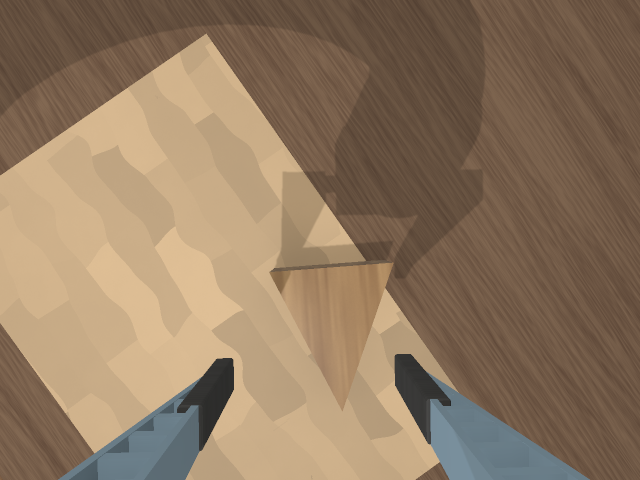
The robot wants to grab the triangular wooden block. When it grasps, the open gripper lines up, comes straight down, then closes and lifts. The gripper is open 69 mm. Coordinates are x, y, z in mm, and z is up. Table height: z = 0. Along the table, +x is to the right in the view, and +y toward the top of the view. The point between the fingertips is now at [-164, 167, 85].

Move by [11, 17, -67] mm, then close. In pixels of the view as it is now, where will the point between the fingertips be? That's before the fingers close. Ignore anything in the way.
[331, 304]

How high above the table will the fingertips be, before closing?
18 mm

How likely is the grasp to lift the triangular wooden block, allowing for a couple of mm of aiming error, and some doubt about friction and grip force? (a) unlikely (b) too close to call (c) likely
c

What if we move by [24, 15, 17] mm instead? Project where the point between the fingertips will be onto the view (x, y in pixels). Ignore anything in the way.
[378, 350]

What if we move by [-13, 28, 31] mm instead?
[277, 326]
